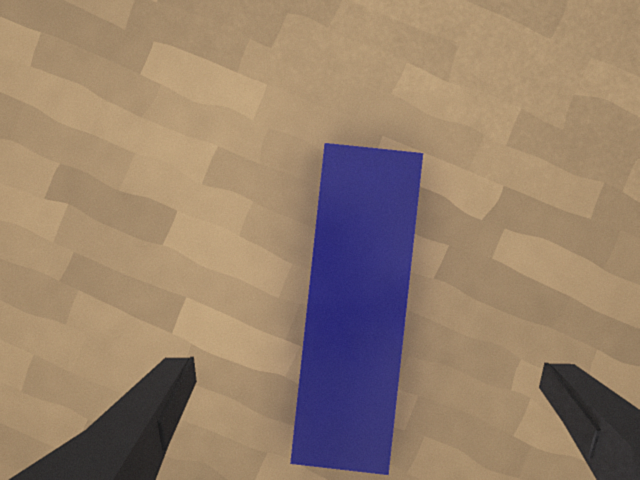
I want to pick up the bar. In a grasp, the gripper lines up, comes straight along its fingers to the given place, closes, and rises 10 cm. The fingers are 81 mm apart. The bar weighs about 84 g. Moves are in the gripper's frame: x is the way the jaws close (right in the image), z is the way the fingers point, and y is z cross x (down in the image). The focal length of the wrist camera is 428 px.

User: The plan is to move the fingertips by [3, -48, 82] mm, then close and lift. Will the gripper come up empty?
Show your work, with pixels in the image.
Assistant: Open fingertips: [255, 125] and [470, 127]
Their height above the table: 34 mm
Way in: clear.
Between the pads: nothing. They close 48 mm to the side of it.
Answer: Yes.
